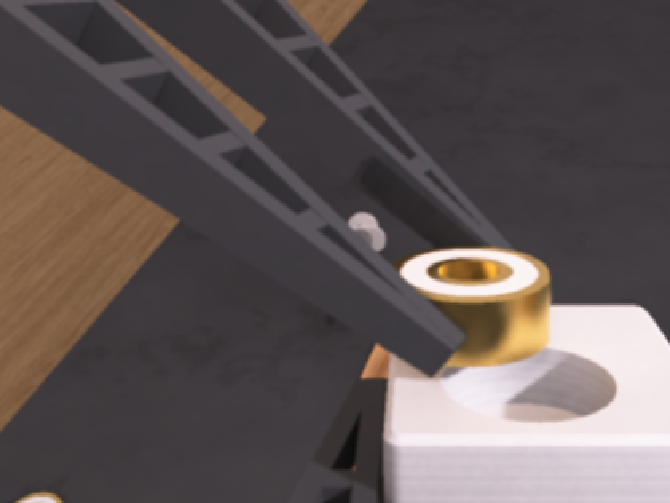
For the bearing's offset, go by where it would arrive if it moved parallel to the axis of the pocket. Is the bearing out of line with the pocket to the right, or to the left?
left

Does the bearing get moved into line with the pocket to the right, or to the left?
right

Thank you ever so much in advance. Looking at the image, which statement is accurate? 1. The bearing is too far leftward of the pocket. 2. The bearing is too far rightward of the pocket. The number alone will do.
1

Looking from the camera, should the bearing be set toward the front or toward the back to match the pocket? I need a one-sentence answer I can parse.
It should be set toward the front.

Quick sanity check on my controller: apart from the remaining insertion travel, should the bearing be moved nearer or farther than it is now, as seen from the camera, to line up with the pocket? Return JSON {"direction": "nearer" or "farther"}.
{"direction": "nearer"}
